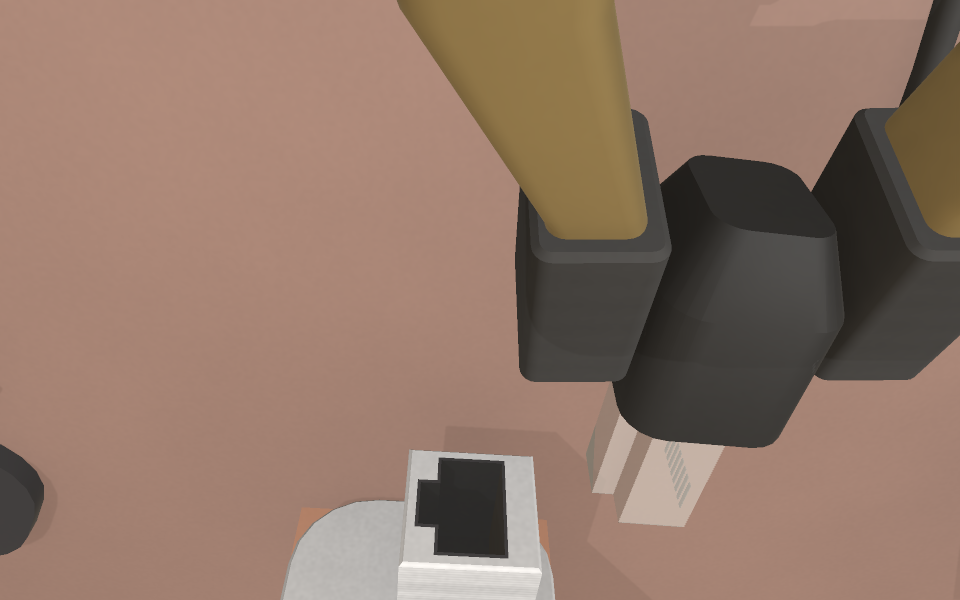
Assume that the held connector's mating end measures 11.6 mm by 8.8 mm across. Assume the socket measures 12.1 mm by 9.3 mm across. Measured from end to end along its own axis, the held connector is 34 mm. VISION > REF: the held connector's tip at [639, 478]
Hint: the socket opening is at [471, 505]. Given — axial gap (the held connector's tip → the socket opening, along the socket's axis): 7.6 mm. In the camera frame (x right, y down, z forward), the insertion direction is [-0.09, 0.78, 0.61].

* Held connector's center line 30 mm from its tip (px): [739, 238]
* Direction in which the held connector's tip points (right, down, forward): [-0.13, 0.78, 0.61]
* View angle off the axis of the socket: 36.5 deg
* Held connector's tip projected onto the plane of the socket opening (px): [624, 521]
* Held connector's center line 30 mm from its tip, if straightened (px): [726, 237]
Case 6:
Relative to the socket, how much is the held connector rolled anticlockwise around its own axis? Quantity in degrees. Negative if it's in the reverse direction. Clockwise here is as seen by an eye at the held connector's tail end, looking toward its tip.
0.0
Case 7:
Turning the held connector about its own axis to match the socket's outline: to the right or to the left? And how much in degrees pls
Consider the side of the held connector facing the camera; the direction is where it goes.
0.0 deg
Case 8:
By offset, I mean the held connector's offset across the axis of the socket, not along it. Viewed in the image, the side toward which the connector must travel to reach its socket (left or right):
Left
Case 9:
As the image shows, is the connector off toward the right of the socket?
Yes
